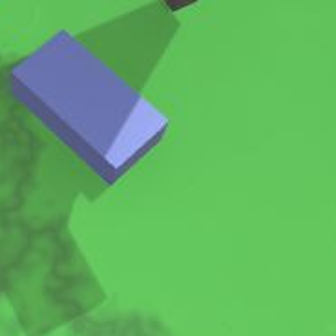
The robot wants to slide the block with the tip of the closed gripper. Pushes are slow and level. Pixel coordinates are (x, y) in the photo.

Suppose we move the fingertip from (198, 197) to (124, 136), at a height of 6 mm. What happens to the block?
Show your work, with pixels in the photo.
In the photo, it goes mostly left.
The center of mass is at (86, 105).
The push's line passes through the center of mass.
Pushing left, through the center of mass, slides it with almost no turn.
Answer: It slides along with almost no turn.
